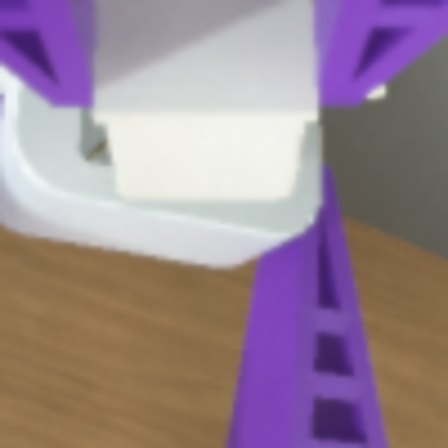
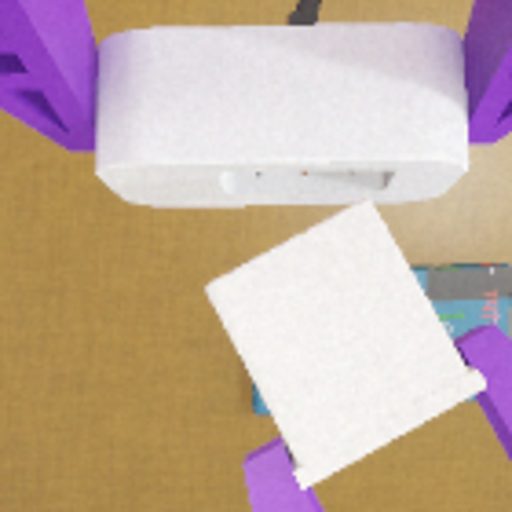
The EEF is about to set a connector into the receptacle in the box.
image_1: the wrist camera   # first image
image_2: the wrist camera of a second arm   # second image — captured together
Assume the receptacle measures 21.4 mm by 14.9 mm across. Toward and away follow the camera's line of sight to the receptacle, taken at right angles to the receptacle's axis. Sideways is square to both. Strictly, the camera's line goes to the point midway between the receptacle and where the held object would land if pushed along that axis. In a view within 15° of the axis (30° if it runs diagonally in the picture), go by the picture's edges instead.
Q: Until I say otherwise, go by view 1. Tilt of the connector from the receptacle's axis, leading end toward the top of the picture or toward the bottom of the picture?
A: down

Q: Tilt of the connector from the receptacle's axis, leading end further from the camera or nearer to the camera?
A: further

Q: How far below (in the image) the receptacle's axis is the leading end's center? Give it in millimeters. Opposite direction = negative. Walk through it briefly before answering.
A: Leading end at (205, 144), receptacle at (158, 123)
Gap along the axis ≈ 8.8 mm
Pushed straight in, it lands at (174, 168)
Its miss has a component of 45.2 px toward the bottom of the picture
Scale that way ≈ 7.69 px/mm
Offset = 45.2 / 7.69 = 5.9 mm
Final answer: +5.9

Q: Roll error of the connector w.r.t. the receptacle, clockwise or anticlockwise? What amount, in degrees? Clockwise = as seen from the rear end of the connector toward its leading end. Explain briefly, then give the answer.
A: Across its leading end, its midline runs from (120, 145) to (291, 143)
Matched to the receptacle, that would run from (120, 143) to (291, 145)
So it's rolled about 1° anticlockwise
Final answer: 1 degree anticlockwise
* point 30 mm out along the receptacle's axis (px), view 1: (276, 22)
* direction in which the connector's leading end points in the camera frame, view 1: [0.02, 0.39, 0.92]
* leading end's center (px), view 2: (287, 246)
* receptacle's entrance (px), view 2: (305, 182)
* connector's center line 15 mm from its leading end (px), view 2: (349, 360)
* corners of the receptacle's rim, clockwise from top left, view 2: (216, 172), (398, 168), (384, 191), (225, 194)
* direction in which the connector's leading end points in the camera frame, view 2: [-0.48, -0.87, 0.13]
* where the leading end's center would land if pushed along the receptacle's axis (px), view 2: (286, 173)

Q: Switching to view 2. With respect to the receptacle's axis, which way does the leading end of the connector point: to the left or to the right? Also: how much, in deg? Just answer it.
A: 28 degrees left

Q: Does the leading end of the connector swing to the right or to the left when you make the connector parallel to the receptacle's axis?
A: right
